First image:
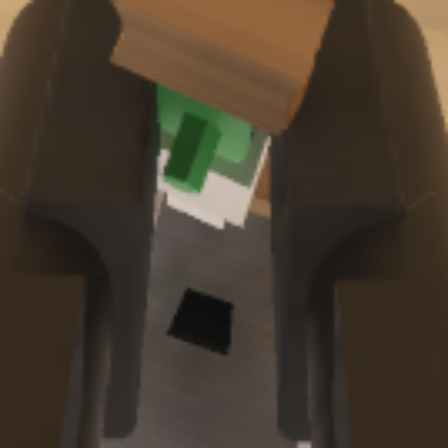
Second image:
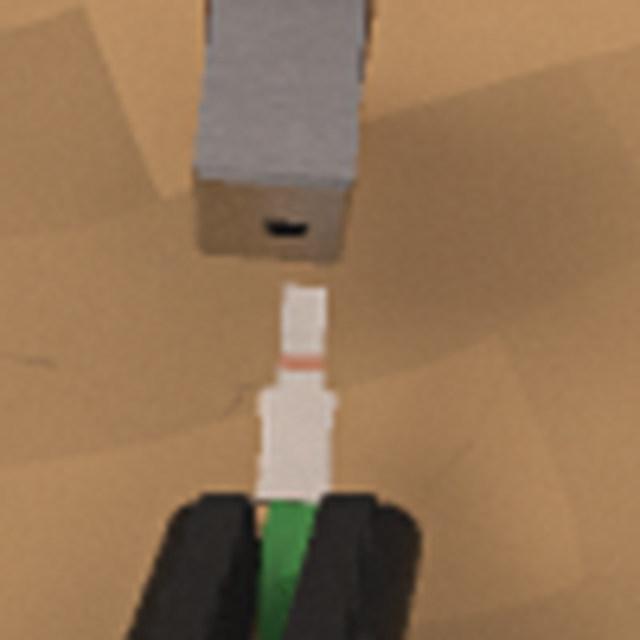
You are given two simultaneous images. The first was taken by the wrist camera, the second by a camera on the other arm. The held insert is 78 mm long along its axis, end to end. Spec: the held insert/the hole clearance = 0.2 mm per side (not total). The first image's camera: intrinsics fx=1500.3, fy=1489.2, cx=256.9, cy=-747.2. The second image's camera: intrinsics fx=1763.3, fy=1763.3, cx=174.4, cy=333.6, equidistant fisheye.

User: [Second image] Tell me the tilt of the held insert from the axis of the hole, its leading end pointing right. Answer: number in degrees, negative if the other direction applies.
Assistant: -1.5
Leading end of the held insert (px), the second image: (303, 290)
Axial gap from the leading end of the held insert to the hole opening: 5 mm

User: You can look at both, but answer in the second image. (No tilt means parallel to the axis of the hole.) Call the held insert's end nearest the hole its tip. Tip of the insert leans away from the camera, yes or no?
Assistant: No
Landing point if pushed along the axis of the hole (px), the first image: (201, 197)
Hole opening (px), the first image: (203, 320)

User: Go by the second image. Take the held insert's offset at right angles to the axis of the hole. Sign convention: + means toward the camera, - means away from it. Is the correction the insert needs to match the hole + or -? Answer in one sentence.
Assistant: The correction is +.
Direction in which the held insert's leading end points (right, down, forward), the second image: [0.07, -0.97, 0.23]
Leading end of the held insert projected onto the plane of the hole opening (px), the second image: (305, 262)
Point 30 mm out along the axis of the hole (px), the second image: (270, 411)
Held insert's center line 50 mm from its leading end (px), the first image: (218, 71)
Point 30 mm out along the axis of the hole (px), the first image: (205, 336)

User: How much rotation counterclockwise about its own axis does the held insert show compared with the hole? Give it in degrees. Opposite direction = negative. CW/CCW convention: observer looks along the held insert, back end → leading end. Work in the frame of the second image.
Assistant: -5.5
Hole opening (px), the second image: (285, 229)
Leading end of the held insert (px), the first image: (202, 196)
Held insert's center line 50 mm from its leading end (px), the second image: (285, 606)

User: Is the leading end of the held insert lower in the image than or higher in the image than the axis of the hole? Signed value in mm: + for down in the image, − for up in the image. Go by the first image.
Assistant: -12

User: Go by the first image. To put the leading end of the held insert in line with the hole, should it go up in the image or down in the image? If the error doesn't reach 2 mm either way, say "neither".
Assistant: Down
